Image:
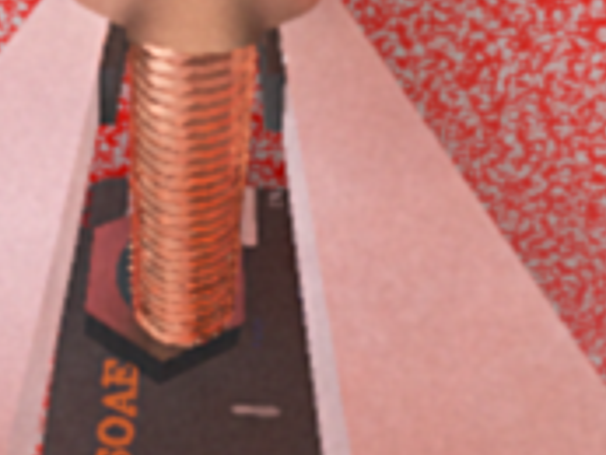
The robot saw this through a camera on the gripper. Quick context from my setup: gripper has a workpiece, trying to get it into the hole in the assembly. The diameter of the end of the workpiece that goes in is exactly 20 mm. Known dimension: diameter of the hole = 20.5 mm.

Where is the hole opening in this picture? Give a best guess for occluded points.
x=166, y=273

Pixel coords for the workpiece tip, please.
x=184, y=298

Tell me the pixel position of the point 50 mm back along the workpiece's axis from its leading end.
x=189, y=127

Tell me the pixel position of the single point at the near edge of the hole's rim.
x=158, y=322

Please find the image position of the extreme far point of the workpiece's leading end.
x=190, y=256

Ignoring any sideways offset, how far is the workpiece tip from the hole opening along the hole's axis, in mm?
1.8 mm

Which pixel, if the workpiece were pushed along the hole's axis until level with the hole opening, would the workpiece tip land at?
x=183, y=303

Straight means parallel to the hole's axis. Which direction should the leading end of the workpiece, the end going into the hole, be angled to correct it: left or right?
left

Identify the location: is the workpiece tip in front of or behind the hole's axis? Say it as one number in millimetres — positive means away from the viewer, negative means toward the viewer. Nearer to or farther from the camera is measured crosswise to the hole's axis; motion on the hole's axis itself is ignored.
-5.5

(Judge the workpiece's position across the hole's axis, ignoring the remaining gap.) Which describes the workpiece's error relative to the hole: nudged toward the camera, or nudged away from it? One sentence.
It's nudged toward the camera.

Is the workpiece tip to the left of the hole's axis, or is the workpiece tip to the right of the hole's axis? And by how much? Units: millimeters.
Right, 4.0 mm

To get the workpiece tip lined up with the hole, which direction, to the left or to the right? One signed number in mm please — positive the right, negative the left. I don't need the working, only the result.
-4.0
